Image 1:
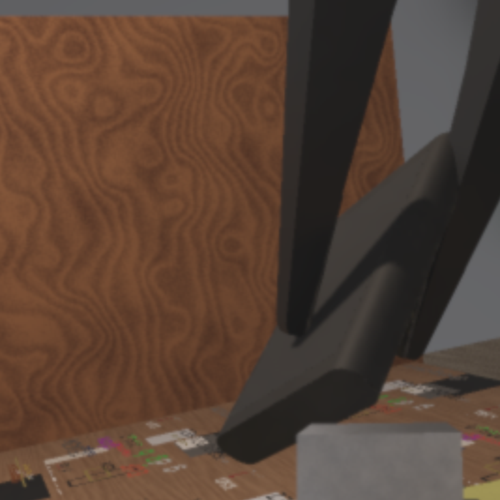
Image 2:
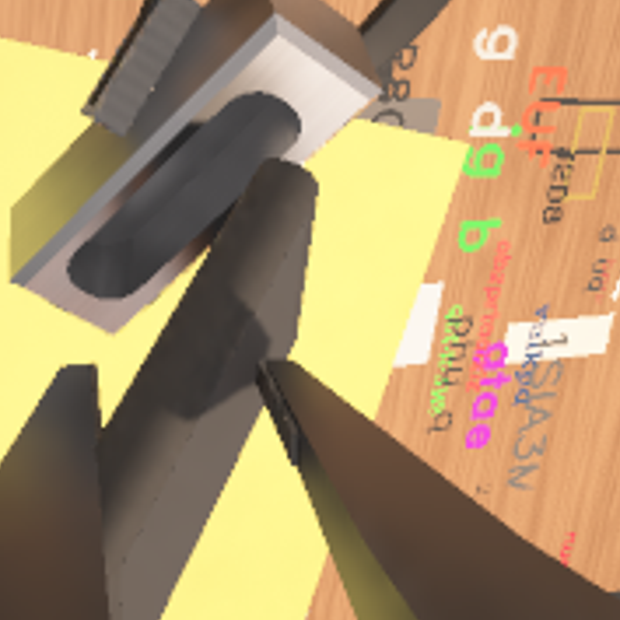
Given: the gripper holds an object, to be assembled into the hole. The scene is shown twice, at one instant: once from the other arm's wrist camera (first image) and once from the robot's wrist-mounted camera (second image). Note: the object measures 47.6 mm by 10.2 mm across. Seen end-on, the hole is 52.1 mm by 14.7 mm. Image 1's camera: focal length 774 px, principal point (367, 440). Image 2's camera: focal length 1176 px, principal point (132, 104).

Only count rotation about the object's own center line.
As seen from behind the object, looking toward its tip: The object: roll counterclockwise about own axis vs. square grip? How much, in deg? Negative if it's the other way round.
3
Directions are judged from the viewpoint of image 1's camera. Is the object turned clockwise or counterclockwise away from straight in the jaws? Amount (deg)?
3 deg clockwise
